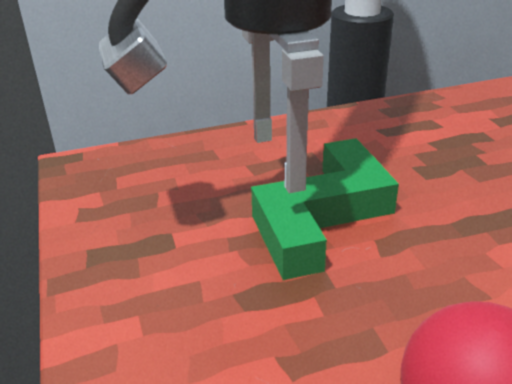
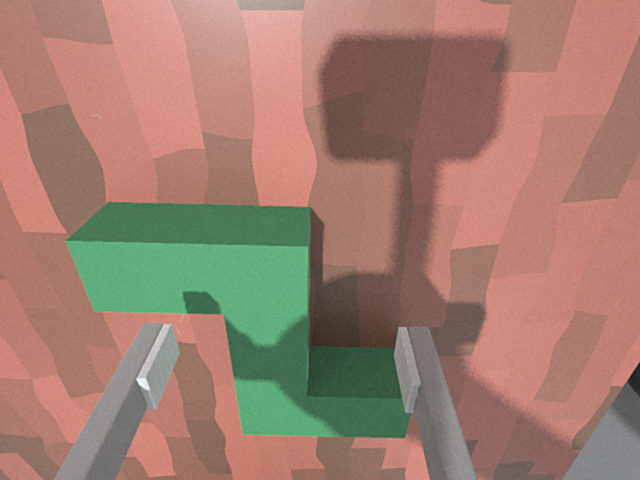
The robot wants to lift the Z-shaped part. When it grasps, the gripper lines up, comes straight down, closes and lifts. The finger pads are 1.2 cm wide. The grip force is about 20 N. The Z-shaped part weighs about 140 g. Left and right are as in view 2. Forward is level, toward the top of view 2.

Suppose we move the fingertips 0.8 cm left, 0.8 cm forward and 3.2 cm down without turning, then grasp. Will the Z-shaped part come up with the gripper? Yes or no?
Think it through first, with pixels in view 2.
Open fingertips: [179, 253] and [359, 255]
Their height above the table: 1.5 cm
Way in: a finger hits the Z-shaped part at [165, 287].
Answer: No

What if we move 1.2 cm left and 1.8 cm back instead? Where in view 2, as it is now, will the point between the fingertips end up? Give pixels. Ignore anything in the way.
[252, 377]

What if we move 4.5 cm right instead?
[440, 340]
